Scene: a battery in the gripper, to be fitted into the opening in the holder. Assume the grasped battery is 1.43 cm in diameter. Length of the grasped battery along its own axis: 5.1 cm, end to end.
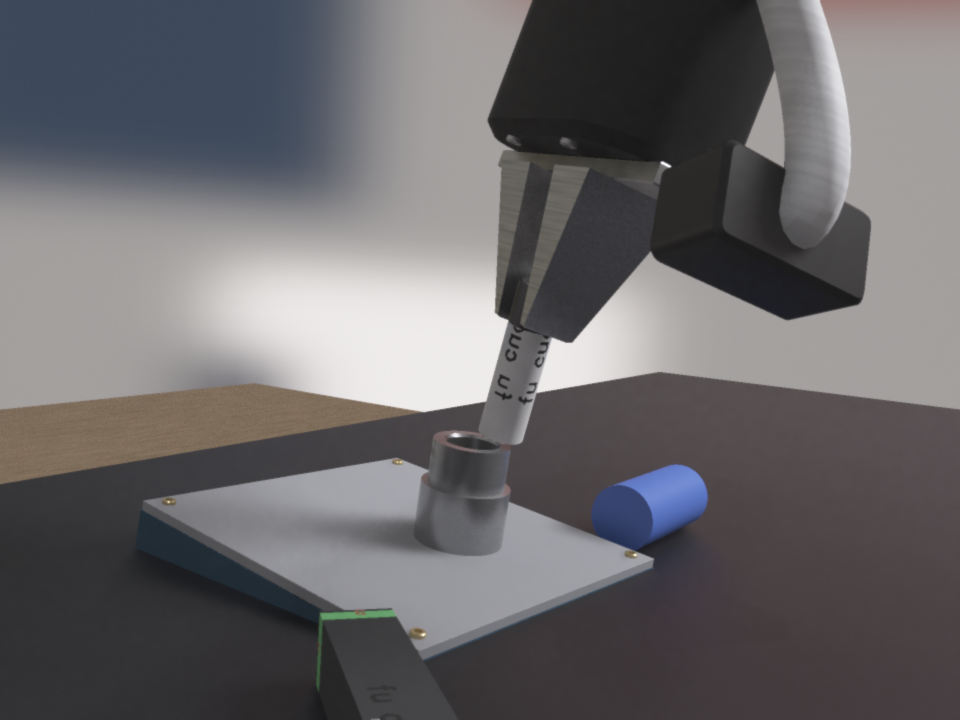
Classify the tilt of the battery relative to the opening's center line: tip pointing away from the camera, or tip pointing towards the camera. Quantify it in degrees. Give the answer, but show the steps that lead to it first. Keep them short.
If it were straight, the battery would be seen about 76° from end-on
It's seen about 69° from end-on
Its tail end leans 76 - 69 = 7° towards the camera, so its tip points away from the camera
Answer: 7° away
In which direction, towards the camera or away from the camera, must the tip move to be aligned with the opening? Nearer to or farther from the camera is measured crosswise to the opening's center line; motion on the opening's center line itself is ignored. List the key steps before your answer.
Tip at (500, 435), opening at (472, 441)
Gap along the axis ≈ 2.3 mm
Pushed straight in, it lands at (499, 442)
Its miss has a component of 3.1 px away from the camera
Scale that way ≈ 0.8 px/mm
Offset = 3.1 / 0.8 = 3.9 mm
Answer: Towards
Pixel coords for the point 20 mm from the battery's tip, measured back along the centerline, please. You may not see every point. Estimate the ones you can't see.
(516, 376)
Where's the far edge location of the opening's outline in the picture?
(473, 435)
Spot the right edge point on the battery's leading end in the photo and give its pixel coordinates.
(522, 441)
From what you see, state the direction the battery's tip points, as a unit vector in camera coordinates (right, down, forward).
[-0.25, 0.92, 0.29]
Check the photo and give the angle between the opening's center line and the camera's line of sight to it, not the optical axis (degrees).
76
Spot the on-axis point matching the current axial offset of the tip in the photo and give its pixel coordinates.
(473, 434)
